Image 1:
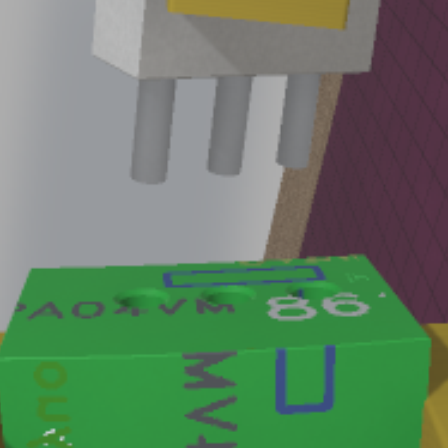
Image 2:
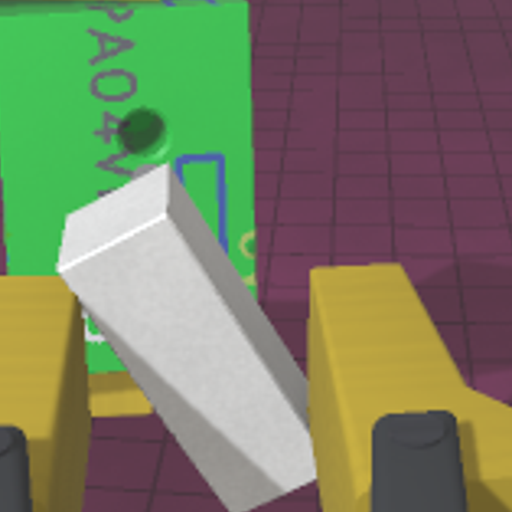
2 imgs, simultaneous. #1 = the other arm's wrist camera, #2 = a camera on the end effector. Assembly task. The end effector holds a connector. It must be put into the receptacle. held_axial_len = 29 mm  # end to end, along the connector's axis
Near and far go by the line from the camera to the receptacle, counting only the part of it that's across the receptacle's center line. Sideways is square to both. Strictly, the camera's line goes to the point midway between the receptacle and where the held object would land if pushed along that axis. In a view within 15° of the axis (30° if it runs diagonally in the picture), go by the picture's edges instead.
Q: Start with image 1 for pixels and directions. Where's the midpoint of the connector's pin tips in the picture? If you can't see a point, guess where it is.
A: (223, 170)

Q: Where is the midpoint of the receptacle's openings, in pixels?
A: (228, 294)

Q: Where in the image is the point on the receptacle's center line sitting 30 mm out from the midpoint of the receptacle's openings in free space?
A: (224, 78)

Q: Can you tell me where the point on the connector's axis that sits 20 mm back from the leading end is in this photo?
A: (240, 29)

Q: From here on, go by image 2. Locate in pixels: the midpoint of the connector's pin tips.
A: (198, 256)

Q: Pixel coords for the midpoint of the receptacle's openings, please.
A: (148, 218)

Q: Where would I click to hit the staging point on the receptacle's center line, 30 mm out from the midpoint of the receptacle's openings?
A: (175, 296)

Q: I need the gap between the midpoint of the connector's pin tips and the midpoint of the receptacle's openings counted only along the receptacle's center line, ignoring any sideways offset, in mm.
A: 17 mm

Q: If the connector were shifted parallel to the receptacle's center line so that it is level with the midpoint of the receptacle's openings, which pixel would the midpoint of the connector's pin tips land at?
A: (181, 217)

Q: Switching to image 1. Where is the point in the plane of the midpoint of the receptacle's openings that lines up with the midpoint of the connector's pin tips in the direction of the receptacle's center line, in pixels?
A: (225, 283)

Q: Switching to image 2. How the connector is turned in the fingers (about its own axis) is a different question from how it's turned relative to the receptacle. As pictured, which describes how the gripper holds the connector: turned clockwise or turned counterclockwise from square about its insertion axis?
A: It's held turned counterclockwise from square.

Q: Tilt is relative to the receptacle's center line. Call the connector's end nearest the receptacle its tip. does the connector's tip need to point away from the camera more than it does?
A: yes

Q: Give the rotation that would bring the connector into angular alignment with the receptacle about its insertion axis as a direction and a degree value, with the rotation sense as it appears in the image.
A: clockwise 28.4 deg

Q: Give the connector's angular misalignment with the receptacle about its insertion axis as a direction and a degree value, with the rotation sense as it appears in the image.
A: anticlockwise 28.4 deg

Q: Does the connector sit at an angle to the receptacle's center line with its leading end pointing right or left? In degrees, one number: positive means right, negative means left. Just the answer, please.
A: 9.4

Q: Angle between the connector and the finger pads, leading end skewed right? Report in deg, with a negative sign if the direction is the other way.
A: 0.0

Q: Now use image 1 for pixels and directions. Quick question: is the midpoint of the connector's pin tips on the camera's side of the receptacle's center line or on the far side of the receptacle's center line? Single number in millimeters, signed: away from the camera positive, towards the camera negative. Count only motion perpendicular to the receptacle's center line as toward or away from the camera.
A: 5

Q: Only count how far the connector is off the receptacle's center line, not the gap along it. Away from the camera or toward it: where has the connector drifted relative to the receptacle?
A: Away from it
